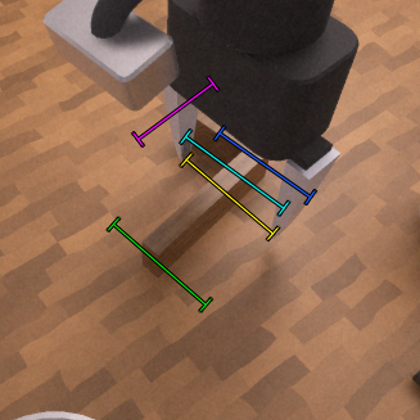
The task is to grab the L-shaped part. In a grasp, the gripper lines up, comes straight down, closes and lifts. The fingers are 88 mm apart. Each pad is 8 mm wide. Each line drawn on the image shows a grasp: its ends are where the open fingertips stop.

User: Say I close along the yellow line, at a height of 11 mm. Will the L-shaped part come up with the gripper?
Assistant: Yes.
